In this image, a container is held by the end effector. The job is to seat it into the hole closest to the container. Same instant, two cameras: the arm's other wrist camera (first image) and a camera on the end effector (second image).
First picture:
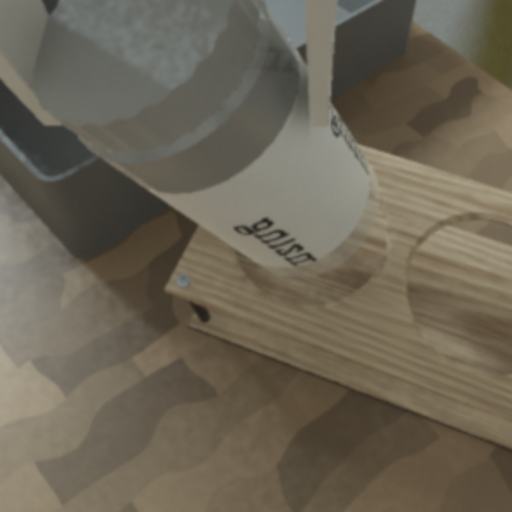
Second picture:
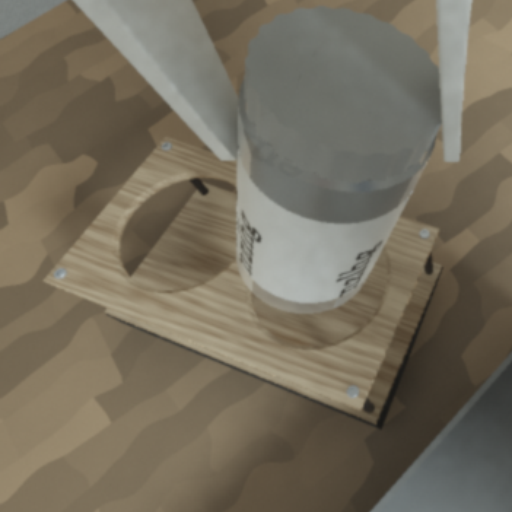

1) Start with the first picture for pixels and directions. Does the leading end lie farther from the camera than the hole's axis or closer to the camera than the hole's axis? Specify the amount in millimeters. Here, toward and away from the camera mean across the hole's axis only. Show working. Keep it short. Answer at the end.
The first picture: leading end at (309, 206), hole at (310, 229)
The second picture: leading end at (306, 253), hole at (319, 277)
Let g be the gap along the axis, d the offset away from the first picture's camera, and s the offset to the right in the first picture
s ≈ 0.0 mm
In the first picture it looks 8.2 mm out along the axis: 0.42 g + 0.91 d = 8.2
In the second picture it looks 11.4 mm out along the axis: 0.44 g - 0.75 d + 0.49 s = 11.4
Solving: g = 23.1 mm, d = -1.6 mm
=> 1.6 mm closer

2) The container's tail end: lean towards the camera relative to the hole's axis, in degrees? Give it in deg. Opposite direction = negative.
2

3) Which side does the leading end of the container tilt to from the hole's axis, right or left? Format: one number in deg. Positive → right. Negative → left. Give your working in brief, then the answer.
Leading end at (309, 206)
50 mm back along its center line: (247, 143)
If it were straight, that would be at (305, 129)
The difference has a component of 59.1 px left
At about 3.37 px/mm, that's 59.1 / 3.37 = 17.5 mm
Its tail end leans asin(17.5 / 50) = 20° that way, so its leading end points right
=> 20

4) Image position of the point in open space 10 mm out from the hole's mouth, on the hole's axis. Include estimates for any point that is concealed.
(309, 218)

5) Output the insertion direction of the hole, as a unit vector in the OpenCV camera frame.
[-0.02, 0.51, 0.86]

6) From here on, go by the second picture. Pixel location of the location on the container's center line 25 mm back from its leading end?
(314, 225)

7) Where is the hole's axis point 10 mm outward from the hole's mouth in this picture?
(314, 269)

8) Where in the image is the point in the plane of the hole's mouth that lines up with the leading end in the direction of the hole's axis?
(319, 273)

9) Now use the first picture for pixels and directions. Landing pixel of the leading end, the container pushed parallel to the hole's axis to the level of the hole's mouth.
(310, 232)

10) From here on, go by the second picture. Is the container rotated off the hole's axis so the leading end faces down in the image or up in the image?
Down

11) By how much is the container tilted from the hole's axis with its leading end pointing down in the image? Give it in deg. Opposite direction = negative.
3
